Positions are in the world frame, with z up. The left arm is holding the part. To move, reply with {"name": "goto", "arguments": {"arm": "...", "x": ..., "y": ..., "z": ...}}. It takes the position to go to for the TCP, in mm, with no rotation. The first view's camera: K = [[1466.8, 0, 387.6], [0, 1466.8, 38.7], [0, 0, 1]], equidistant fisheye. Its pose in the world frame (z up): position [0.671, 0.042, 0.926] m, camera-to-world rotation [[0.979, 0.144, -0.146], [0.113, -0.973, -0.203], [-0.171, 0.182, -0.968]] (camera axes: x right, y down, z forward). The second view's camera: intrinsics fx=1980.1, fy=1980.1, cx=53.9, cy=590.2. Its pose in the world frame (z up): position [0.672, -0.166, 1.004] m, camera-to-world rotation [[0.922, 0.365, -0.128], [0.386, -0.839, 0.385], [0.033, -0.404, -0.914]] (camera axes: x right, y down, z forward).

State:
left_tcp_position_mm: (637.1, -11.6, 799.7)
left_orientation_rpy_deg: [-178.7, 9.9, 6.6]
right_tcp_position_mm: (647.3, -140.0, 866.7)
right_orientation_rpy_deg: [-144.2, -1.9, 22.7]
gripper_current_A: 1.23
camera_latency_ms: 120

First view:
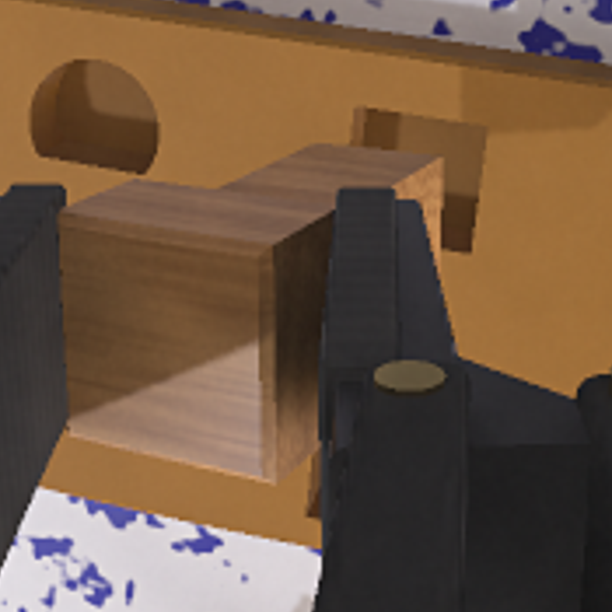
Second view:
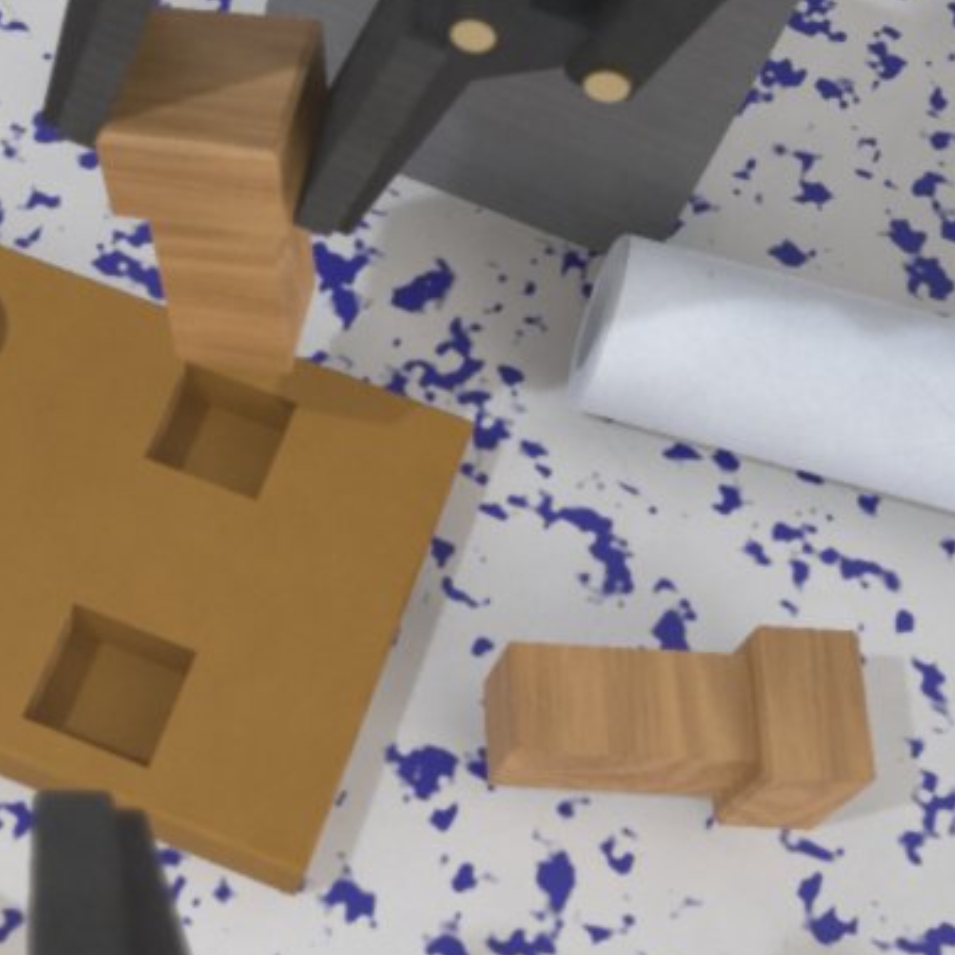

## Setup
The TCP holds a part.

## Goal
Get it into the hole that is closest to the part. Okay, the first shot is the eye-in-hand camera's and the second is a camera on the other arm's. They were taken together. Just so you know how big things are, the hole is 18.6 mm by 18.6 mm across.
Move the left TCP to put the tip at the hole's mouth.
{"name": "goto", "arguments": {"arm": "left", "x": 637.6, "y": -14.9, "z": 772.9}}
